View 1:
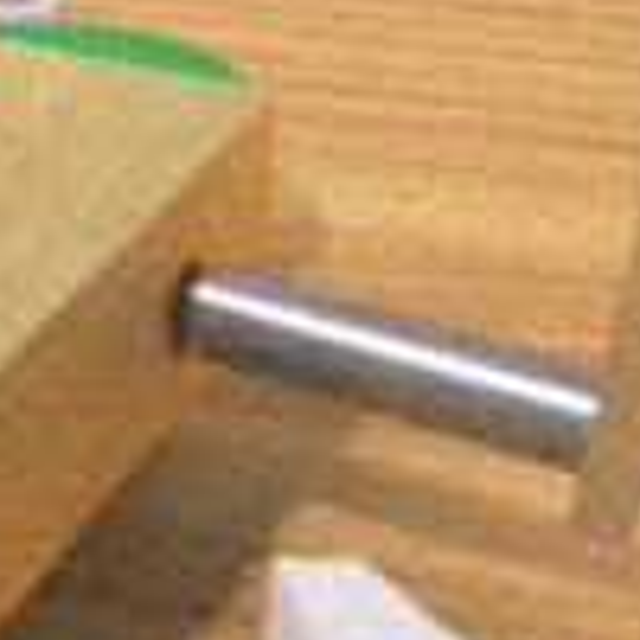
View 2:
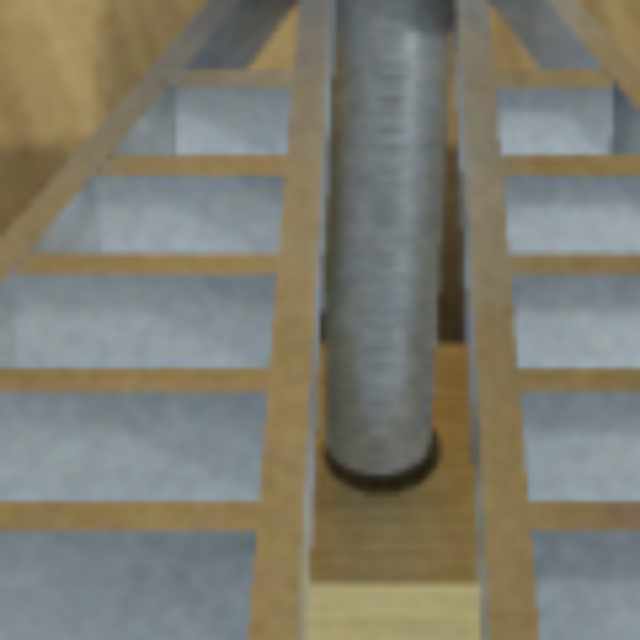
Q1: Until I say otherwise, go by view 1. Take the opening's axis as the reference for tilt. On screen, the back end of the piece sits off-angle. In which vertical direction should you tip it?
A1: Up
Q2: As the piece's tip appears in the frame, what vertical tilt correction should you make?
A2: Tip tilted down
